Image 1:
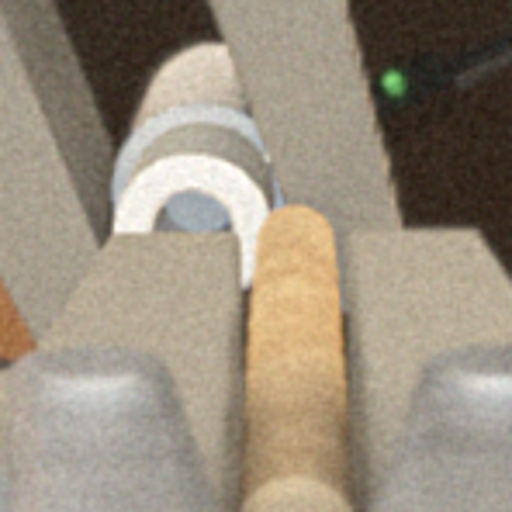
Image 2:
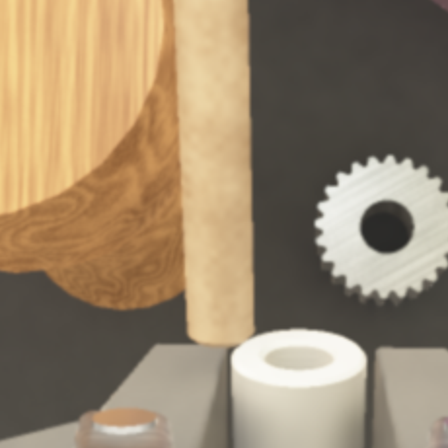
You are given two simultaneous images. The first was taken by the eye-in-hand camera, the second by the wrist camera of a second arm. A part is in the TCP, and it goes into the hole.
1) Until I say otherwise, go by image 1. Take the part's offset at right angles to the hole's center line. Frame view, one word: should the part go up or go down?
up
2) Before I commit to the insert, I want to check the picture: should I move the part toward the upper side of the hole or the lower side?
Move it toward the upper side in the picture.
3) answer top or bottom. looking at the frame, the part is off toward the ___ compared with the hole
bottom
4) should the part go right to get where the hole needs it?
no
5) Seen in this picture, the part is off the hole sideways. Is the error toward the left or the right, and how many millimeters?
Toward the right, 7.9 mm
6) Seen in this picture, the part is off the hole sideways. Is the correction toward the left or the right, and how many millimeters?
Toward the left, 7.9 mm
